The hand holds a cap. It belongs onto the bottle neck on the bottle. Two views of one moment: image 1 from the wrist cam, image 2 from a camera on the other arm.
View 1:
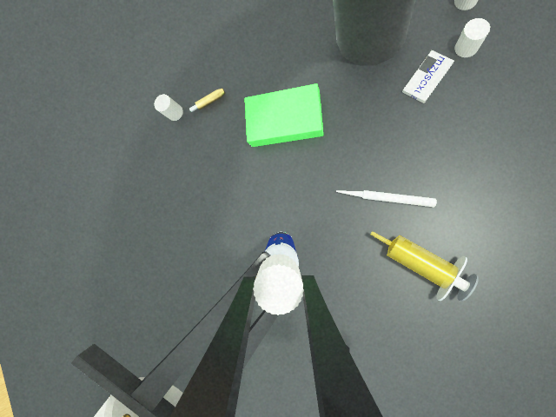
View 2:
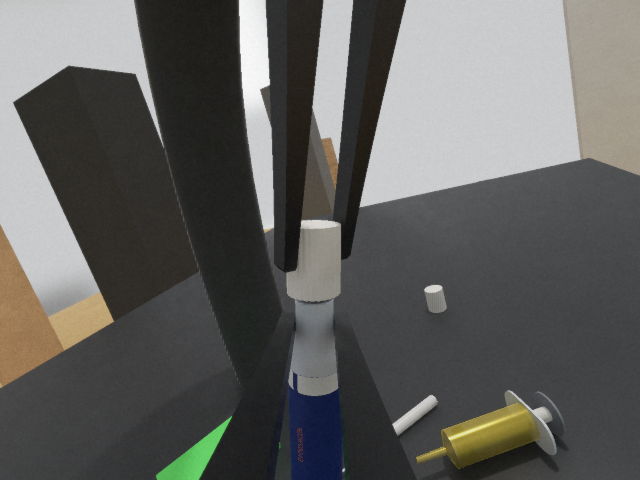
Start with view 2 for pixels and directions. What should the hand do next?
It's lined up and straight, so slide it straight on.

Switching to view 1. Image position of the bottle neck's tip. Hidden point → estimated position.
[279, 273]

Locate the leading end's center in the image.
[279, 274]

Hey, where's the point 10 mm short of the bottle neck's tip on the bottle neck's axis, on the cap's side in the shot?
[279, 278]

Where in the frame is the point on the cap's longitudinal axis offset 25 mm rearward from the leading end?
[278, 287]

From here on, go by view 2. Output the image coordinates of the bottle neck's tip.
[314, 297]

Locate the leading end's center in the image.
[313, 291]

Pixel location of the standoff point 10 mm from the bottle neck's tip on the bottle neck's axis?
[314, 274]

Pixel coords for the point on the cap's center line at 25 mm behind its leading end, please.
[312, 231]

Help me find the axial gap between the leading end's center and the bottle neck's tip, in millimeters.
2.7 mm

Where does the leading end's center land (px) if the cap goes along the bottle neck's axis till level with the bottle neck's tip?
[313, 297]

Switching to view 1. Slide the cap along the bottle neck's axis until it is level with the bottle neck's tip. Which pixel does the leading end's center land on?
[279, 273]
